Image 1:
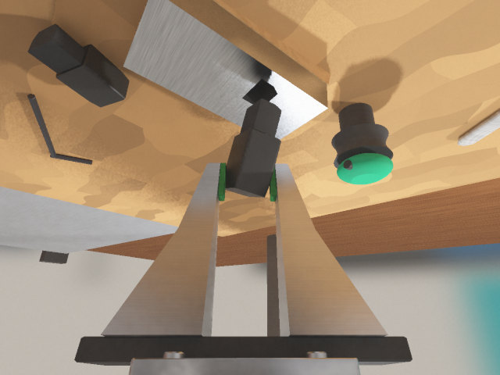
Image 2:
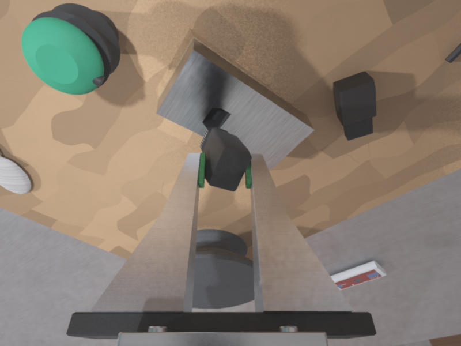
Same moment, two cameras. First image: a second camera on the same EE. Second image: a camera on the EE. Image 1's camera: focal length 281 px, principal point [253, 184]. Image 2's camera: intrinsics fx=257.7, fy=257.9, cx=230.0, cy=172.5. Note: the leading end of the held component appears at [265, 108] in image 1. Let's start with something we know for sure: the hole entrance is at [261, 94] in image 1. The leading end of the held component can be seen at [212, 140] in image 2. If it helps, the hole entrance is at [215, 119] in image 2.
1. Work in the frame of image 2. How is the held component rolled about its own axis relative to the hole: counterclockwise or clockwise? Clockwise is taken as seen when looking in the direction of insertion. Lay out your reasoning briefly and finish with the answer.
Across its tip, its midline runs from [207, 152] to [217, 127]
Matched to the hole, that would run from [205, 151] to [219, 128]
So it's rolled about 8° counterclockwise
Final answer: counterclockwise
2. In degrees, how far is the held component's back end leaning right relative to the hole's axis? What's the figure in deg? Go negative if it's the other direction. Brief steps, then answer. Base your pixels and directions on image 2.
Tip at [212, 140]
30 mm back along its center line: [225, 161]
If it were straight, that would be at [215, 178]
The difference has a component of 11.2 px right
At about 2.06 px/mm, that's 11.2 / 2.06 = 5.4 mm
Its back end leans asin(5.4 / 30) = 10° that way, so its tip points left
Final answer: 10
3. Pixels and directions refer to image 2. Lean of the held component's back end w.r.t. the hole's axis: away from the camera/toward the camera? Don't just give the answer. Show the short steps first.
Tip at [212, 140]
30 mm back along its center line: [225, 161]
If it were straight, that would be at [215, 178]
The difference has a component of 13.1 px toward the camera
At about 1.45 px/mm, that's 13.1 / 1.45 = 9.0 mm
Its back end leans asin(9.0 / 30) = 17° that way, so its tip points away from the camera
Final answer: toward
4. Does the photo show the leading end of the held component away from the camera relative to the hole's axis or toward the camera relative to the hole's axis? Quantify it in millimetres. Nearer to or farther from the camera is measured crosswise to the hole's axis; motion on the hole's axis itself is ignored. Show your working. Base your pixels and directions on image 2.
Image 2: tip at [212, 140], hole at [215, 119]
Image 1: tip at [265, 108], hole at [261, 94]
Let g be the gap along the axis, d the offset away from image 2's camera, and s the offset to the right in image 2
s ≈ -2.7 mm
In image 2 it looks 11.4 mm out along the axis: 0.57 g + 0.82 d + 0.01 s = 11.4
In image 1 it looks 5.6 mm out along the axis: 0.72 g - 0.69 d + 0.05 s = 5.6
Solving: g = 12.8 mm, d = 5.0 mm
Final answer: away, 5.0 mm
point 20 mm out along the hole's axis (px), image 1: [257, 127]
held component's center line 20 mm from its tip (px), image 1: [253, 150]
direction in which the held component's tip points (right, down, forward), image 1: [0.26, -0.96, 0.13]
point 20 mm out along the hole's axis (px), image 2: [217, 140]
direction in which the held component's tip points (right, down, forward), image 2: [-0.26, -0.45, 0.85]
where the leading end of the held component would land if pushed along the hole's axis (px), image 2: [211, 126]
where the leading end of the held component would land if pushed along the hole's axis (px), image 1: [267, 87]
